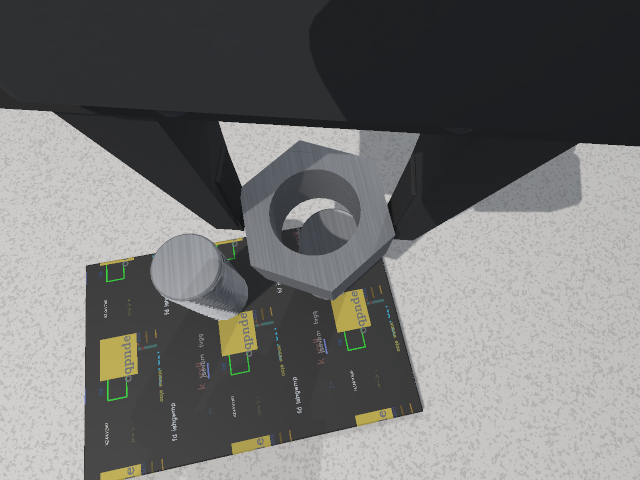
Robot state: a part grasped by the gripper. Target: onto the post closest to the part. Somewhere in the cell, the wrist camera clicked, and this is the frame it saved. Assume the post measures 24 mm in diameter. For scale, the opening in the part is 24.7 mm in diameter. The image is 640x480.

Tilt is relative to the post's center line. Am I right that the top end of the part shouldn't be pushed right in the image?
No
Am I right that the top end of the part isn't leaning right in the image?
Yes
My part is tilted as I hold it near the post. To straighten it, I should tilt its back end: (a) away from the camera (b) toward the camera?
a
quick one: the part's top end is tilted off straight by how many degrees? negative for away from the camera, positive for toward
+3.5°
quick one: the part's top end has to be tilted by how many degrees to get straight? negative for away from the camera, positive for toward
-3.5°
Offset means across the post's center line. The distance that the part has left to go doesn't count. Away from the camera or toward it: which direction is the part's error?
Toward the camera.
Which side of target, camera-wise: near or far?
Near.
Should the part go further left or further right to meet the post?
right
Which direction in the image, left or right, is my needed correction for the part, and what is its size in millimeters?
Right, 4.8 mm
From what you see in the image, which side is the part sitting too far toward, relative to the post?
The left
